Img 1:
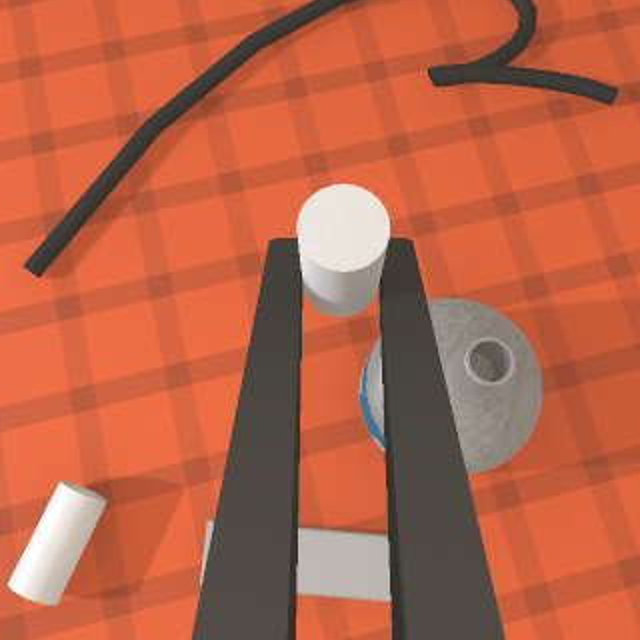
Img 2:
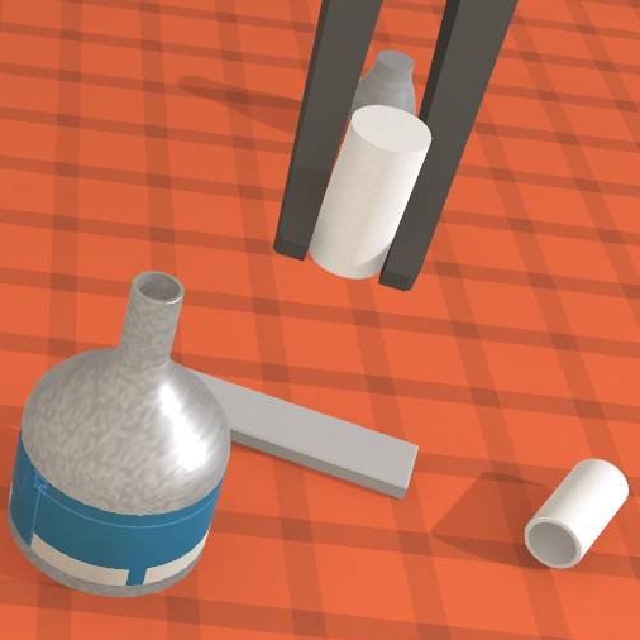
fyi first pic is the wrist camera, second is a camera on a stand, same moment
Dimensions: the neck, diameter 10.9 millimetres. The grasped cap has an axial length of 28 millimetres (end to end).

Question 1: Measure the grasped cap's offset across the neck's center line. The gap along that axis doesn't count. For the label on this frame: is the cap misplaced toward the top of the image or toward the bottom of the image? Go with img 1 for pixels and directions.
Top

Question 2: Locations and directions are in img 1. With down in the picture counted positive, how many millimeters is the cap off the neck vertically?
-10.8 mm

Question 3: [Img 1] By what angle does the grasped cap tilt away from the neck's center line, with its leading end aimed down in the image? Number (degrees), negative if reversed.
2

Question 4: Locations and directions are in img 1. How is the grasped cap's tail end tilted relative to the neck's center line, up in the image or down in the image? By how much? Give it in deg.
up, 2°

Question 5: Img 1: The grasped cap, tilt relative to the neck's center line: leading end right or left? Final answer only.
right

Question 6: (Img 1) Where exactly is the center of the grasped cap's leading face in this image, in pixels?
(340, 280)

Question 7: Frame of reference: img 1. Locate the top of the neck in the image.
(490, 361)

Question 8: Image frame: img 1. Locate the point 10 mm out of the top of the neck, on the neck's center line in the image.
(501, 353)

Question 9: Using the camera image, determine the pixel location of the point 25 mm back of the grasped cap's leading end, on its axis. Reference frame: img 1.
(343, 234)

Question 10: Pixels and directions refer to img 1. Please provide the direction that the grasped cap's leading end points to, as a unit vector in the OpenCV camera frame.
[0.01, 0.34, 0.94]

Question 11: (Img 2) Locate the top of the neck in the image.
(158, 286)

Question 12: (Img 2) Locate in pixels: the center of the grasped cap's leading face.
(345, 255)

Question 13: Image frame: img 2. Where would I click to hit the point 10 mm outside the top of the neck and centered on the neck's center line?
(167, 247)

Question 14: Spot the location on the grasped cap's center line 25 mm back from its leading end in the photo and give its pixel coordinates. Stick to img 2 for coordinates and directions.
(385, 144)

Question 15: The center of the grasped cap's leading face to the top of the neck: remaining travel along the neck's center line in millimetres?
26.3 mm

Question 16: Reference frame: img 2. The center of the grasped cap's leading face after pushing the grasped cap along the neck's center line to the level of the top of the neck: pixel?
(311, 362)

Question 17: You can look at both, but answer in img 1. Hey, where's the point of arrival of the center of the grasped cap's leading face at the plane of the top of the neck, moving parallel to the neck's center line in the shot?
(334, 310)
